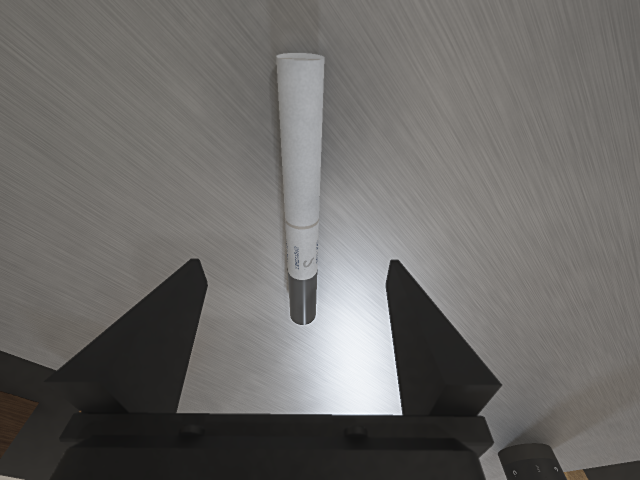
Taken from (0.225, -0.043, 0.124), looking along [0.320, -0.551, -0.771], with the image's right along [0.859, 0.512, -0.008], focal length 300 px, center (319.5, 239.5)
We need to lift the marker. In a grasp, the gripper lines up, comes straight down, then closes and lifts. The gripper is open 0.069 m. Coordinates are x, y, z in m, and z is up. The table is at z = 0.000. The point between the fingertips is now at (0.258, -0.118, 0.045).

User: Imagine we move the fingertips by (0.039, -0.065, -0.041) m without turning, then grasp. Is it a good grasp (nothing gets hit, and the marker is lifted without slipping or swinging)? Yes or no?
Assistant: Yes

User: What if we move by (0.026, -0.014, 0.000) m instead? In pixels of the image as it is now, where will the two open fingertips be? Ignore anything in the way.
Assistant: (254, 313) and (415, 314)

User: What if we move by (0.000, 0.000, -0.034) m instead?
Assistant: (226, 218) and (375, 219)

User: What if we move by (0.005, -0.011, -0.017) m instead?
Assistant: (219, 261) and (374, 262)

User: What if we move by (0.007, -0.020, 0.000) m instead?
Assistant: (207, 306) and (371, 307)

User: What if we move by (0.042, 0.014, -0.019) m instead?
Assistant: (320, 256) and (476, 257)

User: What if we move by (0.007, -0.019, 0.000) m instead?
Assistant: (206, 304) and (371, 305)
